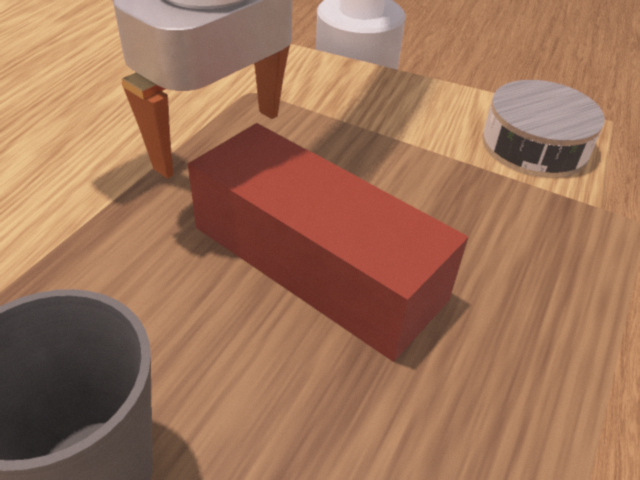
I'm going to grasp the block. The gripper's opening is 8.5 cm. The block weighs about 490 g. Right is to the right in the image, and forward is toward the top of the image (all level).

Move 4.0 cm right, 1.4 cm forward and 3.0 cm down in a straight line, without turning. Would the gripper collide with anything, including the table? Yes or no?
Yes
